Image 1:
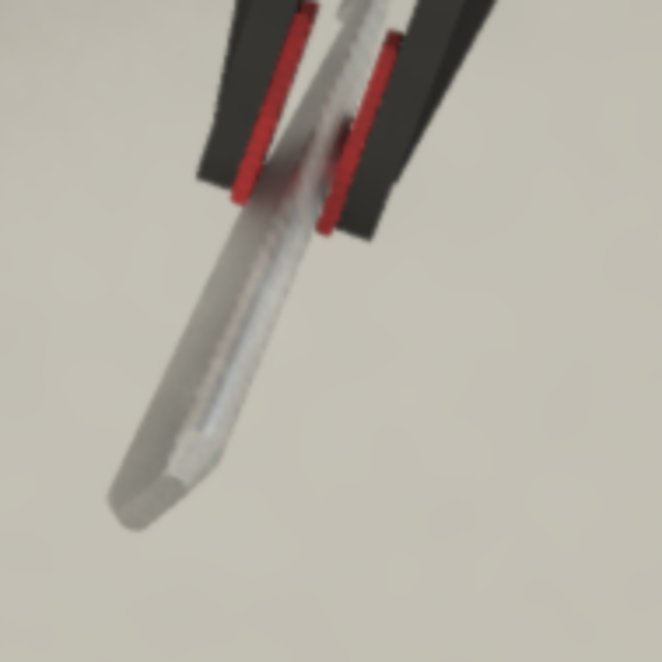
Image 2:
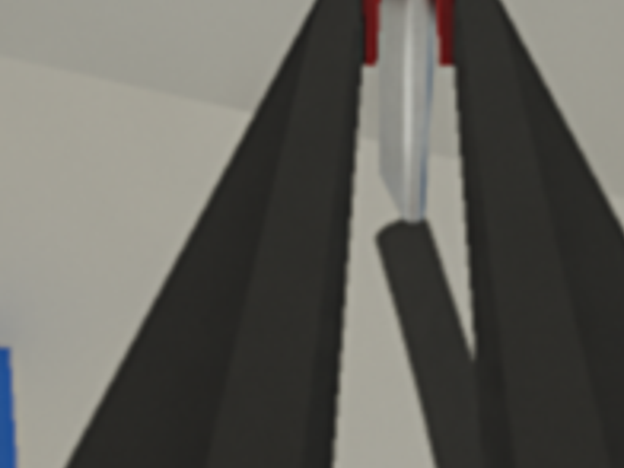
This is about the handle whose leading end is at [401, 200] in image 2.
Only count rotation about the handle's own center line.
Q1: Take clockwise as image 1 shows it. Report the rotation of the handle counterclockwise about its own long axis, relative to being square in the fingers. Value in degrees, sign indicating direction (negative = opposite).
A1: -24
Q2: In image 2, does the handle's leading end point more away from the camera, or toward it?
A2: Away
